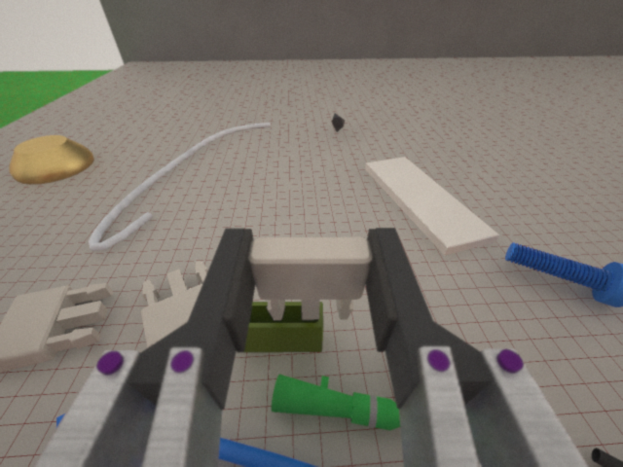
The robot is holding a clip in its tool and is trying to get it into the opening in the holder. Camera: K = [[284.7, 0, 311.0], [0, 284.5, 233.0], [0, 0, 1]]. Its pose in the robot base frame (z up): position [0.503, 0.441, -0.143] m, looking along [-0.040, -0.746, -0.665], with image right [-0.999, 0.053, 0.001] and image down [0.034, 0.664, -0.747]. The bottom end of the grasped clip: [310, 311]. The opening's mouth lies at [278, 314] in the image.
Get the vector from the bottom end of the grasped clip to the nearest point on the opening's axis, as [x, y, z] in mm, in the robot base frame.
[14.1, -1.8, 0.0]
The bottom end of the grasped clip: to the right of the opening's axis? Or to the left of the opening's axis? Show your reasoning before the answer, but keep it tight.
Leading end at [310, 311], opening at [278, 314]
Gap along the axis ≈ 3.7 mm
Pushed straight in, it lands at [310, 316]
Its miss has a component of 32.3 px to the right
Scale that way ≈ 2.31 px/mm
Offset = 32.3 / 2.31 = 14.0 mm
Final answer: right
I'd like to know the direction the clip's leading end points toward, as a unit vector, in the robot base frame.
[-0.01, -0.10, -1.00]
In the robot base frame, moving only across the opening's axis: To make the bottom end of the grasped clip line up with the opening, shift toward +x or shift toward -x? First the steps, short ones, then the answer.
Move to the right ≈ -14.0 mm, along [-1.00, -0.05, 0.00]
Move further from the camera ≈ 2.5 mm, along [0.05, -1.00, 0.00]
x: -14.0 × -1.0 + 2.5 × 0.05 = 14.1 mm
Final answer: +x
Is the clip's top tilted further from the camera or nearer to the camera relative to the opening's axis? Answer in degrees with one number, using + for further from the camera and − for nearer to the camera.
-6
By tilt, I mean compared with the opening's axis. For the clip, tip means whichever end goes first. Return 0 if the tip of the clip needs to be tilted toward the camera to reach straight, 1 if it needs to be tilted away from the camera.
0
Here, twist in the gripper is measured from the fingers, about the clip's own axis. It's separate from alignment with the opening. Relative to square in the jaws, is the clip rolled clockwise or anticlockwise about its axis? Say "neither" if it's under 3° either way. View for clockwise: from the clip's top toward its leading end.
neither
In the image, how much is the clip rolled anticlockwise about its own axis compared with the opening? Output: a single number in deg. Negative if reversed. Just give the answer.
0
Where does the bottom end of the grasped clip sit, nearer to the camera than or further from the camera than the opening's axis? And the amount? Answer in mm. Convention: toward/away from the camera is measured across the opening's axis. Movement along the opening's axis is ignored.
2.5 mm nearer
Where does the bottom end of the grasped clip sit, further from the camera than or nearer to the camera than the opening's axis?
nearer
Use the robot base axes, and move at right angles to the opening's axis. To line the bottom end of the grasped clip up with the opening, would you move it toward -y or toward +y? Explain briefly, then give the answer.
Move to the right ≈ -14.0 mm, along [-1.00, -0.05, 0.00]
Move further from the camera ≈ 2.5 mm, along [0.05, -1.00, 0.00]
y: -14.0 × -0.05 + 2.5 × -1.0 = -1.8 mm
Final answer: -y
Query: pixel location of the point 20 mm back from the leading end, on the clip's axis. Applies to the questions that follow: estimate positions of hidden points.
[310, 285]
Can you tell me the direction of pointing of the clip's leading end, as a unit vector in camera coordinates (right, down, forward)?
[0.00, 0.68, 0.74]
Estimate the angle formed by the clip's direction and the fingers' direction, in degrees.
86
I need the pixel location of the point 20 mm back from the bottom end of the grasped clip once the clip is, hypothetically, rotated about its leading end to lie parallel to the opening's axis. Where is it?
[310, 281]
